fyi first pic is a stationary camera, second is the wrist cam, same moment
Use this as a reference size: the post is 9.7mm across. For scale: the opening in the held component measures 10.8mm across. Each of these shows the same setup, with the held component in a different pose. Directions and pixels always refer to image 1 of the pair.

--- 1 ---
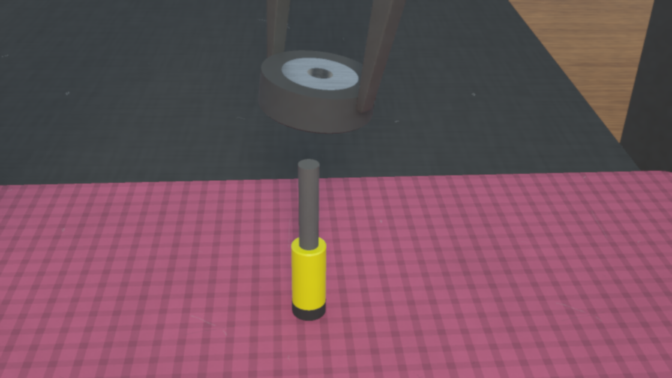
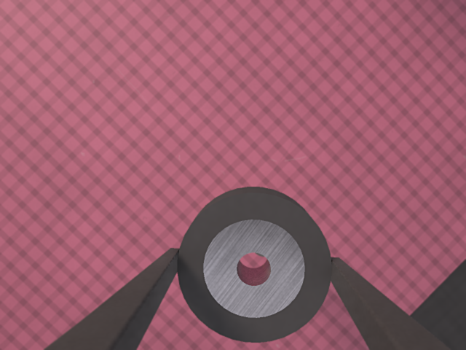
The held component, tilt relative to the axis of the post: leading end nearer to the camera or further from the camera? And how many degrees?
Further, 1 degree

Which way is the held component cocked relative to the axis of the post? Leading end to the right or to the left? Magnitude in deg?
Left, 7 degrees

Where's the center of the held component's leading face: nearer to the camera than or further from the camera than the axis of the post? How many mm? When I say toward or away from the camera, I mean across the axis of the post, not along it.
Nearer, 9.2 mm

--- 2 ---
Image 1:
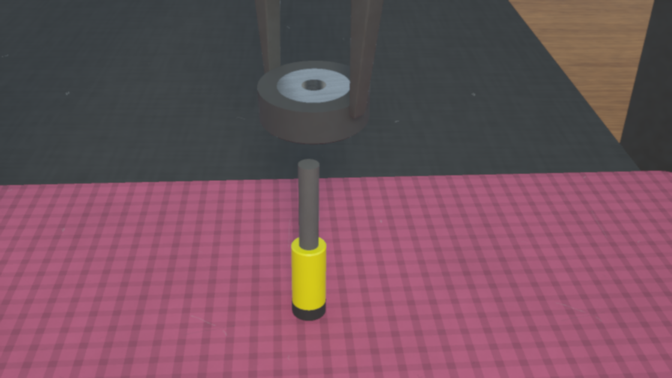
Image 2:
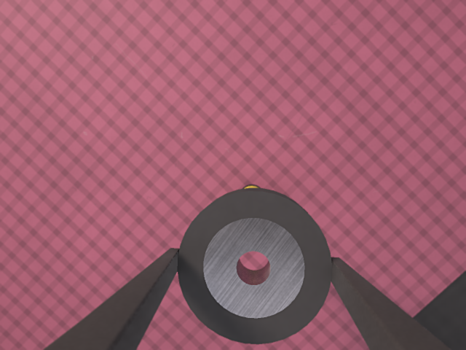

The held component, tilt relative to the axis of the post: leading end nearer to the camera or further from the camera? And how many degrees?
Further, 4 degrees

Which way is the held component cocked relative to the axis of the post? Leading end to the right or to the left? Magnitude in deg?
Right, 1 degree

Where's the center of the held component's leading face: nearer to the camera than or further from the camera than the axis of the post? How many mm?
Further, 2.3 mm

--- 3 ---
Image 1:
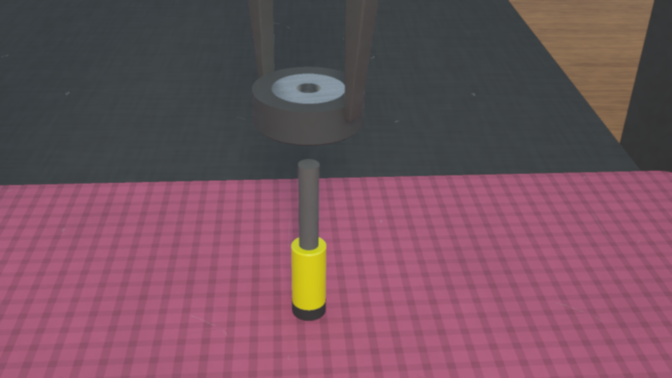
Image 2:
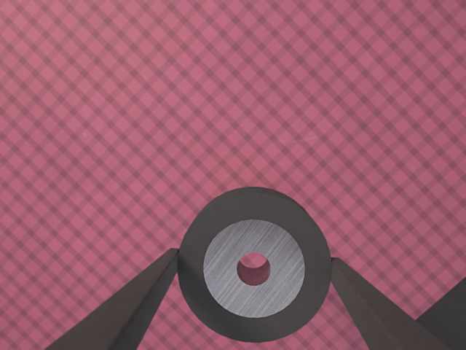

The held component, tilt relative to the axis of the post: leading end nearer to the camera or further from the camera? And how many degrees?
0 degrees

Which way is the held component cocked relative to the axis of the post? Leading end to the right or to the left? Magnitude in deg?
0 degrees

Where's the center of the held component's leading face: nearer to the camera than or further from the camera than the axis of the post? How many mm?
0.0 mm

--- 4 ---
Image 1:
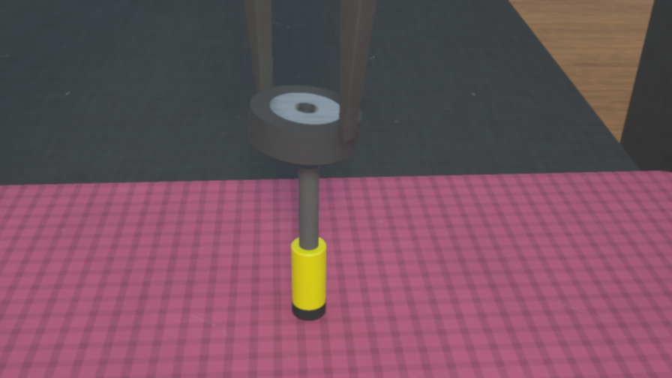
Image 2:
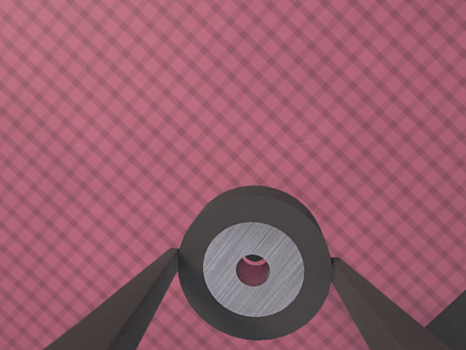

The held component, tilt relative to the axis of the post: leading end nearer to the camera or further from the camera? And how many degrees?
Nearer, 1 degree

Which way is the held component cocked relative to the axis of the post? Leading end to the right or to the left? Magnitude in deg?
Left, 6 degrees

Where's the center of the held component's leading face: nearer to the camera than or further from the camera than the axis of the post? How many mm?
Nearer, 2.9 mm
